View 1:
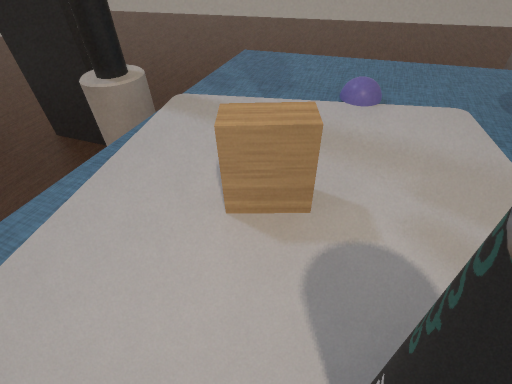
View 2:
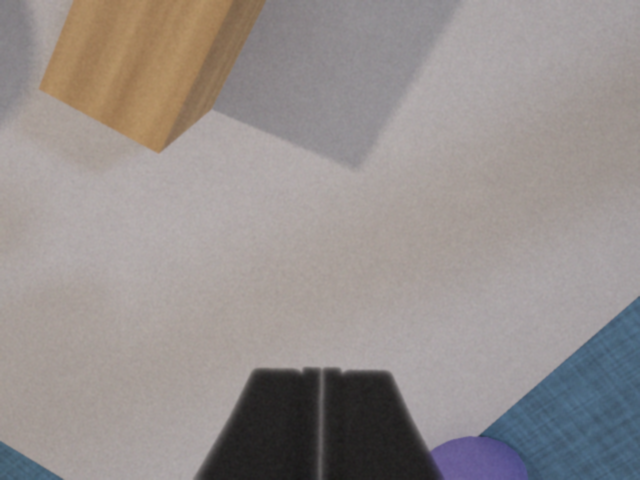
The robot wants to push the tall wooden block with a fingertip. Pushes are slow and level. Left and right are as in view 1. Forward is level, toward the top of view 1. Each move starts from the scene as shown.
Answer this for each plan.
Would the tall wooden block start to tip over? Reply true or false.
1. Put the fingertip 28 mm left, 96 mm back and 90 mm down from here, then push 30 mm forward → true
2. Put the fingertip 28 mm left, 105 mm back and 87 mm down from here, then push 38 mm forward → true
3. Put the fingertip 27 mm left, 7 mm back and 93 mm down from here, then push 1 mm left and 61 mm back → true
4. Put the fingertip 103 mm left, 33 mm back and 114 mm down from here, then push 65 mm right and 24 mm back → false
